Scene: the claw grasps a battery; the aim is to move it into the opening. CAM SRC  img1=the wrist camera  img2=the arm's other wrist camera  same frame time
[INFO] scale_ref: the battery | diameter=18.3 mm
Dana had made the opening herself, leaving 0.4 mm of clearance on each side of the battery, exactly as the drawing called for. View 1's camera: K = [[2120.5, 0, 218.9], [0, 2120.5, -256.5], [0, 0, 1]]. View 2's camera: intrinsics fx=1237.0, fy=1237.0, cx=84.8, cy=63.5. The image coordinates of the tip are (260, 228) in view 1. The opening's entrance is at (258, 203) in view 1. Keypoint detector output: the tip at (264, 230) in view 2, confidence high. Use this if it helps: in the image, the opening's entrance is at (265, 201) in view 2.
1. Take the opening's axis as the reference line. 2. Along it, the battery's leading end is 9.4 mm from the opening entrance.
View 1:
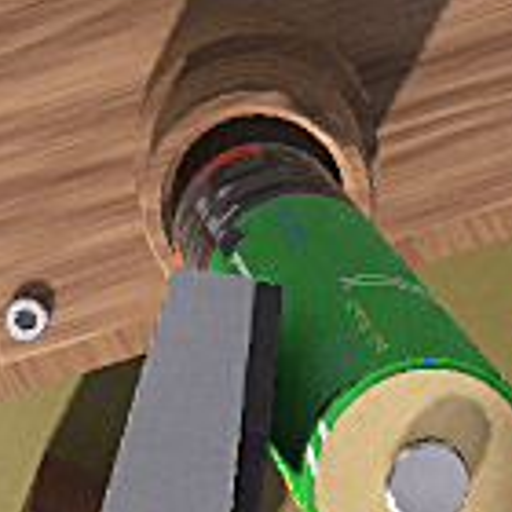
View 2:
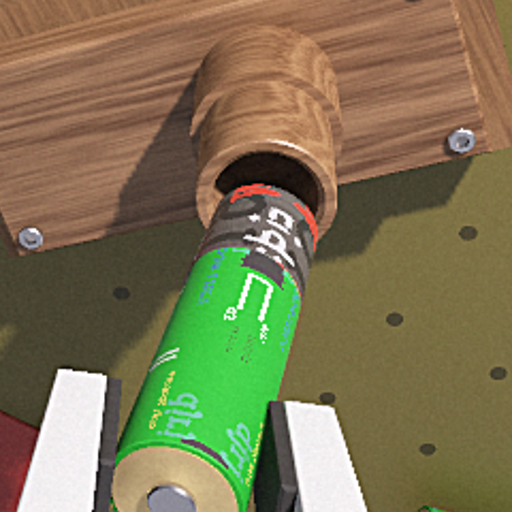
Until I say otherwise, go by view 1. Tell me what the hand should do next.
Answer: Tilt the battery's rear end 10° left, pivoting on its tip. Then push it straight in.
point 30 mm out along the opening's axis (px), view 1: (262, 282)
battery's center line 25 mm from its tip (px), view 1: (310, 305)
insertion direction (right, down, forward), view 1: [0.01, -0.03, 1.00]
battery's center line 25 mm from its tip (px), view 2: (235, 315)
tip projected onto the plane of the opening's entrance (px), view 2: (264, 200)
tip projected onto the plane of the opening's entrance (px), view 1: (259, 206)

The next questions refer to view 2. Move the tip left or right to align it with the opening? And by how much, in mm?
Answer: 0.1 mm right
